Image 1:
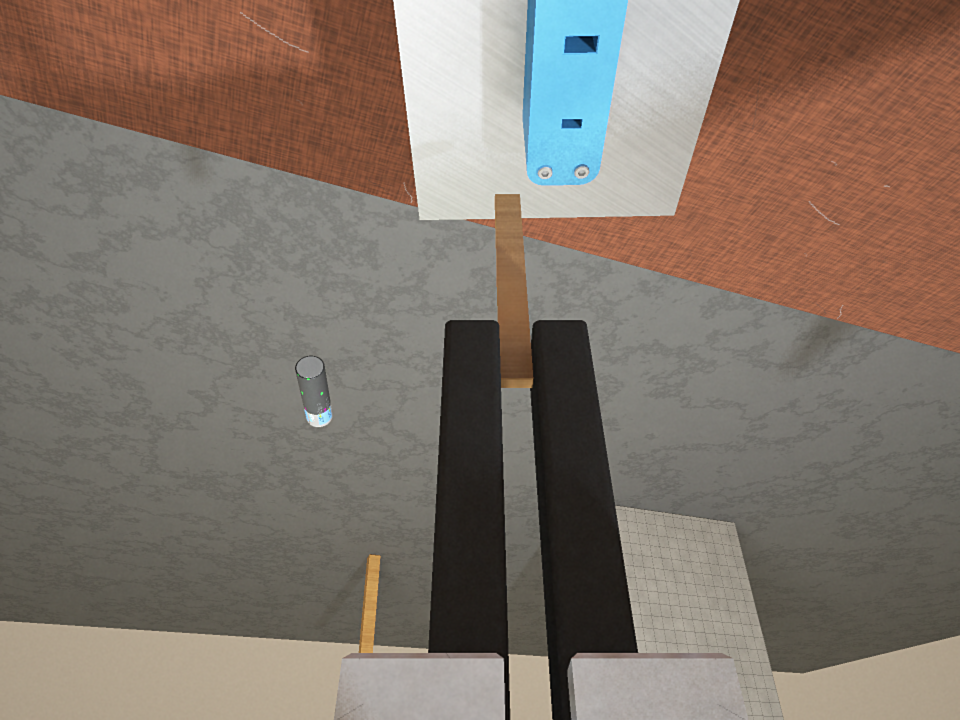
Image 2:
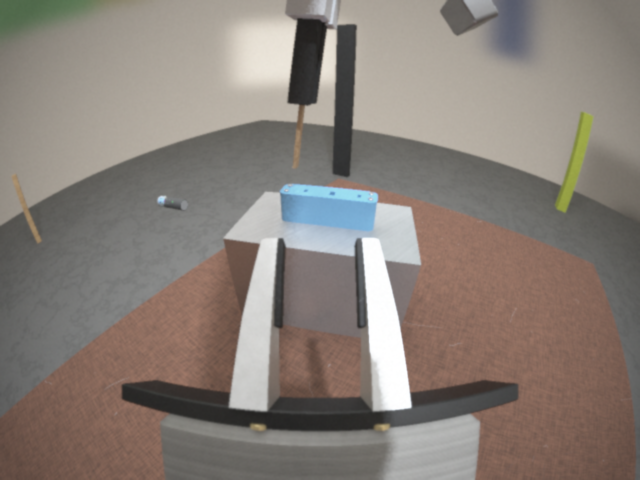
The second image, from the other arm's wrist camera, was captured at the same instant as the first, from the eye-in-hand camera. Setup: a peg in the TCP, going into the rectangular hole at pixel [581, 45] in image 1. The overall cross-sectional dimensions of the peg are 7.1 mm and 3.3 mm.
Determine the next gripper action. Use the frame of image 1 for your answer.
Tilt the peg's tail end 6.4 degrees away from the camera, pivoting on its tip. Move the peg 24 mm right and 33 mm towards the camera. Then slide it straight in.
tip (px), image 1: [507, 198]
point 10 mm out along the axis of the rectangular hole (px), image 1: [585, 67]
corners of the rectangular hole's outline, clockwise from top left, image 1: [565, 37], [598, 36], [596, 53], [564, 53]
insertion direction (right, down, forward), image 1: [-0.01, -0.81, 0.58]
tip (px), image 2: [295, 167]
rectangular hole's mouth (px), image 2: [332, 193]
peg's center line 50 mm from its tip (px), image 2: [301, 112]
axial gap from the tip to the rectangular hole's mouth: 14 mm
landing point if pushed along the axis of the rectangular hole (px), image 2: [295, 181]
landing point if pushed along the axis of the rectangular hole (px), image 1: [505, 167]
